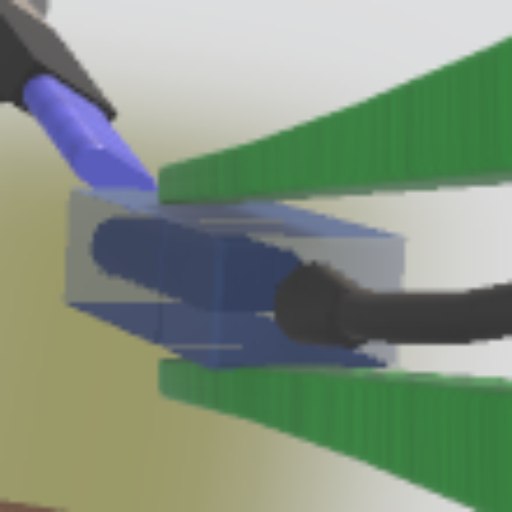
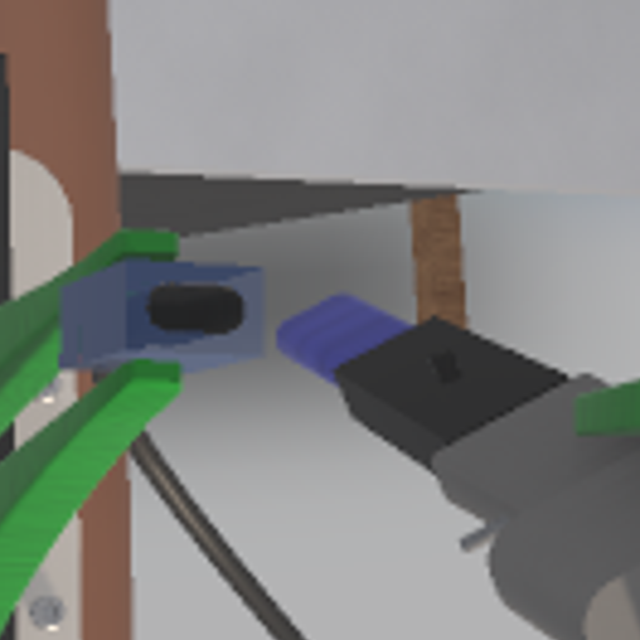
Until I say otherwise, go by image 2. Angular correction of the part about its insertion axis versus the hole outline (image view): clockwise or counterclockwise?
clockwise

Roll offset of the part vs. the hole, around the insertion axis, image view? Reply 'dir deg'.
ccw 30

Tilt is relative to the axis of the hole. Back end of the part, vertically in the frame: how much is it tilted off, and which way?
16°, down

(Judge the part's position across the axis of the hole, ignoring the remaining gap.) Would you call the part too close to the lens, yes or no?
No

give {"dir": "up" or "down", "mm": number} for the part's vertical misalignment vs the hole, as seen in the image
{"dir": "down", "mm": 4.5}

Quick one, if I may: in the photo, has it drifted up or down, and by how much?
Down, 4.5 mm

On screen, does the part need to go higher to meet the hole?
Yes
